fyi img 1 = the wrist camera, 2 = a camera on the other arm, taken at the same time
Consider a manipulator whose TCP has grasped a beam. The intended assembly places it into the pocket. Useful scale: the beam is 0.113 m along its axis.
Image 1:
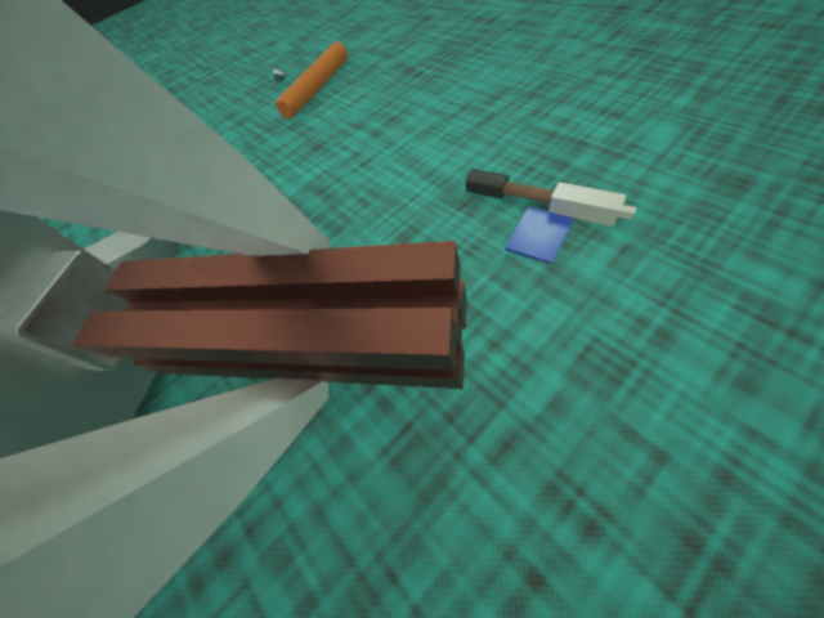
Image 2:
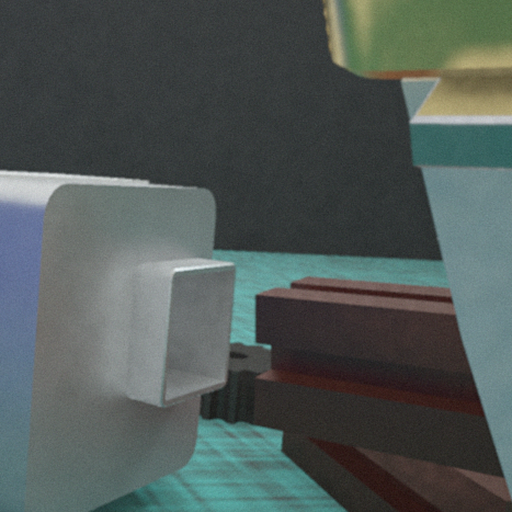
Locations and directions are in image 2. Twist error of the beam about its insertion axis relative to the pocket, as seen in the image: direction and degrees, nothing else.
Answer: counterclockwise 4.2°
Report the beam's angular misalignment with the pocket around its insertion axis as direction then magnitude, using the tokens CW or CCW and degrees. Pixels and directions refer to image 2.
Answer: CCW 4.2
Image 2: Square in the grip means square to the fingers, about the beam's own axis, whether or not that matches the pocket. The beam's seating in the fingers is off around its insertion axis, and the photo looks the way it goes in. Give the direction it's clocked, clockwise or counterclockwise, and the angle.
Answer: clockwise, 27.3°
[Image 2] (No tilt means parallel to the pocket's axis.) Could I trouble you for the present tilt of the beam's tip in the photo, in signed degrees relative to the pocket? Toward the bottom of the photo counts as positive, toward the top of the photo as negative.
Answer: +3.2°
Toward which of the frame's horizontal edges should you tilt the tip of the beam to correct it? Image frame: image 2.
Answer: Toward the top edge
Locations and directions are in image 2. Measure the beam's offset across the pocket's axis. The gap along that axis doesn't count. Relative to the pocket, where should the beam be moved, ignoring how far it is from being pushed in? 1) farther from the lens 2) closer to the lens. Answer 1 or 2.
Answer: 1
